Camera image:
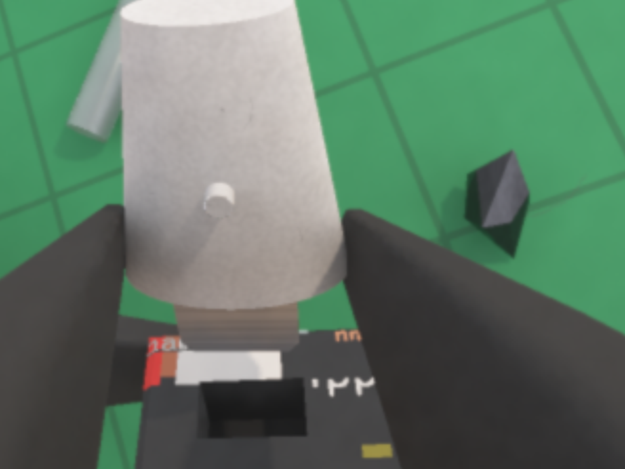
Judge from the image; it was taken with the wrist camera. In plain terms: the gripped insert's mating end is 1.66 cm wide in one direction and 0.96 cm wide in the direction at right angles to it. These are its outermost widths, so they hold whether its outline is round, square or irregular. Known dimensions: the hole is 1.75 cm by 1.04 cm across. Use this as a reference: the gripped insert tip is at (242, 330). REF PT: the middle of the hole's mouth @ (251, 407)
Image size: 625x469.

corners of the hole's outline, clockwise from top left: (199, 381), (303, 377), (307, 436), (196, 438)
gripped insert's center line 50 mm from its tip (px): (206, 11)
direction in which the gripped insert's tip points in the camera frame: [0.11, 0.78, 0.62]
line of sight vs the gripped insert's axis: 41.2°
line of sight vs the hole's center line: 30.7°
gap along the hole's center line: 17.2 mm
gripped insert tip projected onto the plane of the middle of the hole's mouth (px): (252, 393)
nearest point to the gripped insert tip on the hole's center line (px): (240, 345)
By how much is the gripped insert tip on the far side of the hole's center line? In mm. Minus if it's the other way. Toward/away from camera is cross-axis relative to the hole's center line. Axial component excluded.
+2.5
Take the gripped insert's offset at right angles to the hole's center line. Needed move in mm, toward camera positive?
2.5 mm
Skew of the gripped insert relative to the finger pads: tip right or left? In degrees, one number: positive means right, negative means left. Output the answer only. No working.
+8.2
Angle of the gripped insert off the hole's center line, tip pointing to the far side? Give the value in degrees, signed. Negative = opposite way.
-4.6
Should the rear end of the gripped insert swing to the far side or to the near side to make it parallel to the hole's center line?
near side
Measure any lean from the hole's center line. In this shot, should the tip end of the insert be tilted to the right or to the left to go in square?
It should be tilted to the right.
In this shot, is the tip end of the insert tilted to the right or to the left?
It's tilted to the left.
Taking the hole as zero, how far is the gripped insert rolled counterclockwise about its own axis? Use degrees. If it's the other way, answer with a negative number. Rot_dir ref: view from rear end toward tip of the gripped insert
-2.0
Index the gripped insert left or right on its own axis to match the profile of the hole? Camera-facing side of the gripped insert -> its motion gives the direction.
right
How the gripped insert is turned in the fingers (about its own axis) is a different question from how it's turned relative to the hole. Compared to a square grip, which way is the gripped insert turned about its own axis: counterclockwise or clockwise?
clockwise
